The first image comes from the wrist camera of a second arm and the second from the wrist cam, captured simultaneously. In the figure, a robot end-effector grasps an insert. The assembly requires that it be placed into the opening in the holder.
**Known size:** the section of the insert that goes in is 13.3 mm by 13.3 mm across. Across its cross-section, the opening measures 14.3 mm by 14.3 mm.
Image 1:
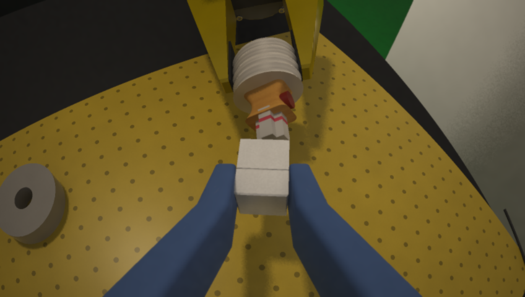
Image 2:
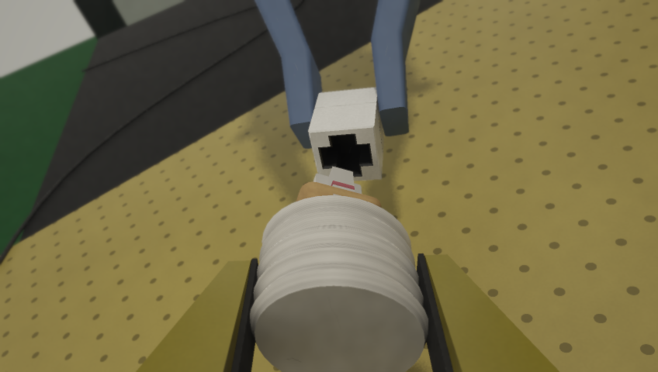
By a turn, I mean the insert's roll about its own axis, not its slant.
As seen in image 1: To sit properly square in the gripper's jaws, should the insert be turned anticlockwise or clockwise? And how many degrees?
clockwise, 20 degrees
